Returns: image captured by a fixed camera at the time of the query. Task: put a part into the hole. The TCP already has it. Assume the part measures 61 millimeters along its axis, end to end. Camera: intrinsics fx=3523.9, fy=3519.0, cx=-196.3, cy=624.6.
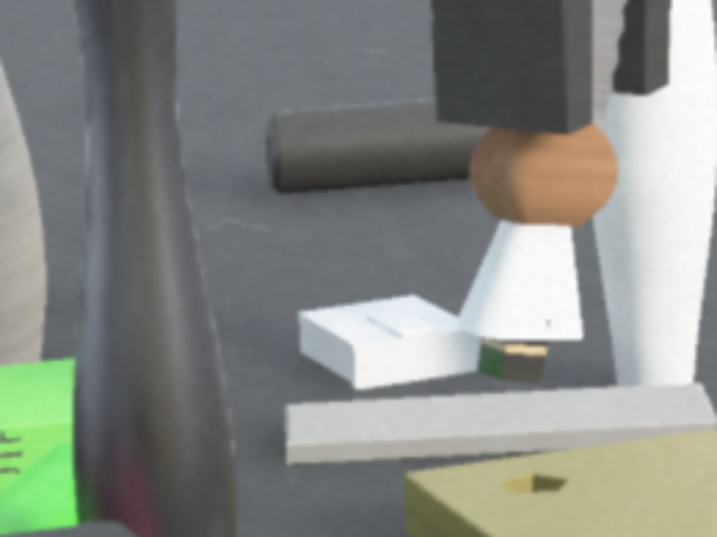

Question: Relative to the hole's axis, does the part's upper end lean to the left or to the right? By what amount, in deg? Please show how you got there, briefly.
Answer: Lower end at (511, 376)
30 mm back along its center line: (542, 179)
If it were straight, that would be at (506, 180)
The difference has a component of 36.5 px to the right
At about 6.88 px/mm, that's 36.5 / 6.88 = 5.3 mm
Its upper end leans asin(5.3 / 30) = 10° that way, so its lower end points to the left
Answer: 10° right
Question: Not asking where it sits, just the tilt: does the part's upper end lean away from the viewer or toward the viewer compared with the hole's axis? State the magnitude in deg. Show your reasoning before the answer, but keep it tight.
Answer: If it were straight, the part would be seen about 75° from end-on
It's seen about 80° from end-on
Its upper end leans 80 - 75 = 5° away from the viewer, so its lower end points toward the viewer
Answer: 5° away
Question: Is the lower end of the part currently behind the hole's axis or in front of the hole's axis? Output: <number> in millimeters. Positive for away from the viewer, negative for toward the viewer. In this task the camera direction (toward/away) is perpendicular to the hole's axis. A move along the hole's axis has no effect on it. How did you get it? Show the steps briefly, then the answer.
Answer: Lower end at (511, 376), hole at (534, 483)
Gap along the axis ≈ 17.5 mm
Pushed straight in, it lands at (514, 486)
Its miss has a component of 2.4 px toward the viewer
Scale that way ≈ 1.91 px/mm
Offset = 2.4 / 1.91 = 1.3 mm
Answer: -1.3
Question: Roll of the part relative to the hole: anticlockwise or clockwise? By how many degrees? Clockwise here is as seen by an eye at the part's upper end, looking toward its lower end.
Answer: 15° anticlockwise
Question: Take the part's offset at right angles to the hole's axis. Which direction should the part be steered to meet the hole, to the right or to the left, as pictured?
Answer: It should be steered to the right.
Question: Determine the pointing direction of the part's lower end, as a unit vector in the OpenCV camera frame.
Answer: [-0.10, 0.96, 0.27]
